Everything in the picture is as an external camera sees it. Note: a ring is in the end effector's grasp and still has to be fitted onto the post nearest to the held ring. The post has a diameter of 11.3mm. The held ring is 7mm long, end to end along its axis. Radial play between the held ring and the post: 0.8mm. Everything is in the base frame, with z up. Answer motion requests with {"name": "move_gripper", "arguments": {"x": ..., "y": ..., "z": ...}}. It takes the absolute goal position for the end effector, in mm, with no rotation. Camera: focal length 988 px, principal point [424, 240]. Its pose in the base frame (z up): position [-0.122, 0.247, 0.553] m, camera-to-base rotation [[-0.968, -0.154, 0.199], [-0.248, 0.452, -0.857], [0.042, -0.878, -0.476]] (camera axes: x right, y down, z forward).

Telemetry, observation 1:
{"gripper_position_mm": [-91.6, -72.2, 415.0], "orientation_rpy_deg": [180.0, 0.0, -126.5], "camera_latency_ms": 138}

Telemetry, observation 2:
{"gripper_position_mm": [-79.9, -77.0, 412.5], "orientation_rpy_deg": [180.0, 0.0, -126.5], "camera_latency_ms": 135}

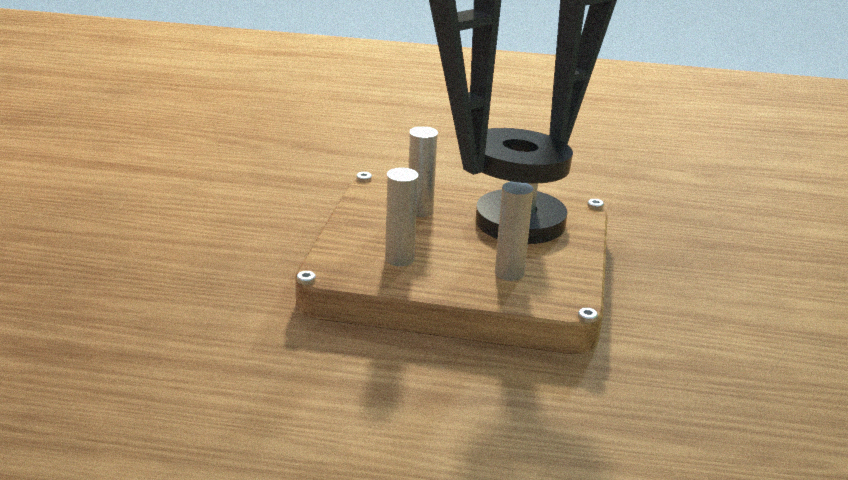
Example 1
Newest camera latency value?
135 ms

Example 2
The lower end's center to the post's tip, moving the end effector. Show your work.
Now at [-79.9, -77.0, 412.5]
Move by [-1.0, 0.8, -9.0]
x: -79.9 - 1.0 = -80.9
y: -77.0 + 0.8 = -76.2
z: 412.5 - 9.0 = 403.5
Answer: {"name": "move_gripper", "arguments": {"x": -80.9, "y": -76.2, "z": 403.5}}
